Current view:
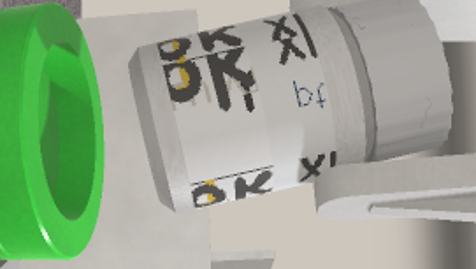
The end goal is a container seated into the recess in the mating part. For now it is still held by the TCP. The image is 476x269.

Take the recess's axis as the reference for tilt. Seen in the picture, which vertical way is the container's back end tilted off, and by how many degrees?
Up, 9°

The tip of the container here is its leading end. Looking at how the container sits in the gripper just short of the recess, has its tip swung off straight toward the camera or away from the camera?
Its tip has swung 10° toward the camera.

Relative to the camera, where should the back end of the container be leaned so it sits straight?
Toward the camera

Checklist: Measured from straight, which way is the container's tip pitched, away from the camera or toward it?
The tip is pitched 10° toward the camera.

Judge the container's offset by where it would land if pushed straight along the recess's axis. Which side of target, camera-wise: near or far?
Far.

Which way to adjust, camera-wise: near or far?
Near.

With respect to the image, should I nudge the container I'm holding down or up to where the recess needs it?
up

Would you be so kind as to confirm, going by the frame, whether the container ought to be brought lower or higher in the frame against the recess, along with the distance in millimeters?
Higher, 1 mm
